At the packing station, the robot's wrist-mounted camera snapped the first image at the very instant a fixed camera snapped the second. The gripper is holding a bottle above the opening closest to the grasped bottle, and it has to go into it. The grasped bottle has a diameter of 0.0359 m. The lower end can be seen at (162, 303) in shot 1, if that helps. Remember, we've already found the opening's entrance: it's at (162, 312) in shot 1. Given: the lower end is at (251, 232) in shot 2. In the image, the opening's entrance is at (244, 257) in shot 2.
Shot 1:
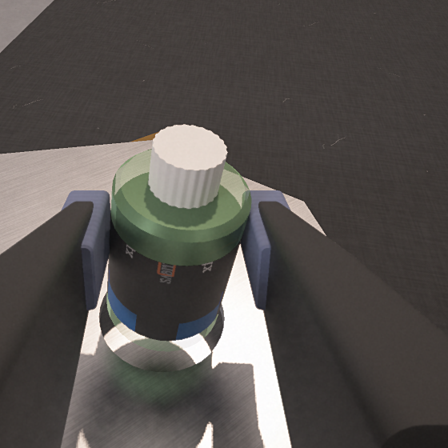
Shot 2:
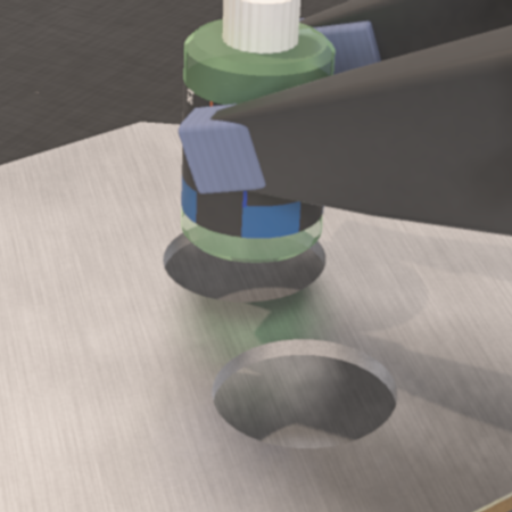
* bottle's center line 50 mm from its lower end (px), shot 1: (182, 188)
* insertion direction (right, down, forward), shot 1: [-0.06, 0.78, 0.63]
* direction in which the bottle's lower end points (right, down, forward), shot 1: [-0.12, 0.76, 0.64]
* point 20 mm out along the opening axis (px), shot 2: (244, 189)
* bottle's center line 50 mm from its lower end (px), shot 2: (259, 46)
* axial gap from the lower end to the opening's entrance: 8 mm
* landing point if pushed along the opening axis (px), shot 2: (251, 259)
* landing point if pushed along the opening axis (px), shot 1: (161, 317)

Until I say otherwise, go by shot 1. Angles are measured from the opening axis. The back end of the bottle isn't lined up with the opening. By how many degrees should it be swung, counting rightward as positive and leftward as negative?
-4°

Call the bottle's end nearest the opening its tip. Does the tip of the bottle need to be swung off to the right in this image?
Yes.

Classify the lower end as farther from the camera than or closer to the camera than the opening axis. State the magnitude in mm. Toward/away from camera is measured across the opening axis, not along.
closer, 2 mm

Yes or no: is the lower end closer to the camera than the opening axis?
yes

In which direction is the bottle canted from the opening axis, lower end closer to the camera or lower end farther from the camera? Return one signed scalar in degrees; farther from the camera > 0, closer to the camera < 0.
1
